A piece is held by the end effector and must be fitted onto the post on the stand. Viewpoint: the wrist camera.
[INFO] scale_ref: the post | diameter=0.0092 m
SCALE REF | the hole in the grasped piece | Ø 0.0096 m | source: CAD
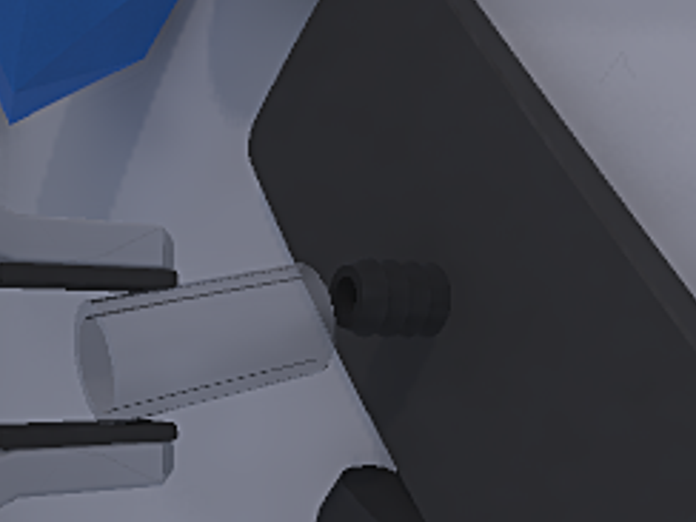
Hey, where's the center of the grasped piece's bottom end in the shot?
(307, 318)

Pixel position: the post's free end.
(345, 296)

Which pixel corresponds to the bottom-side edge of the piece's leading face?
(313, 373)

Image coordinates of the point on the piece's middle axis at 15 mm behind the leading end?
(193, 342)

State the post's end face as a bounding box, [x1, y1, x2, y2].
[328, 264, 362, 327]

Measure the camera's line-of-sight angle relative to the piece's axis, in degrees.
58°

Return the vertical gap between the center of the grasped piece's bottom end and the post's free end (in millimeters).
3.5 mm

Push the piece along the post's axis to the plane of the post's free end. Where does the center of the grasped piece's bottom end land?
(332, 319)

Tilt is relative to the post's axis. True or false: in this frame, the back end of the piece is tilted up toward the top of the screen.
False

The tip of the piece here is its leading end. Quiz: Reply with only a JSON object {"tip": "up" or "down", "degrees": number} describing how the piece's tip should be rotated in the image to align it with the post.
{"tip": "down", "degrees": 11}

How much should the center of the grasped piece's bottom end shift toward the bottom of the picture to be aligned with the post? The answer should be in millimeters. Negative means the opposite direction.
-2.7

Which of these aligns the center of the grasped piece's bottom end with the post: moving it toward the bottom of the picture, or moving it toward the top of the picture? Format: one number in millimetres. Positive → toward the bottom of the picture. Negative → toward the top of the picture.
-2.7

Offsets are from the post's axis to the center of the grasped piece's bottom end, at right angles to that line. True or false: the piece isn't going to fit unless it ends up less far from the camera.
True

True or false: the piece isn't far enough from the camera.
False

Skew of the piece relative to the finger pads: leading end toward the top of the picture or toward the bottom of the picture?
Up
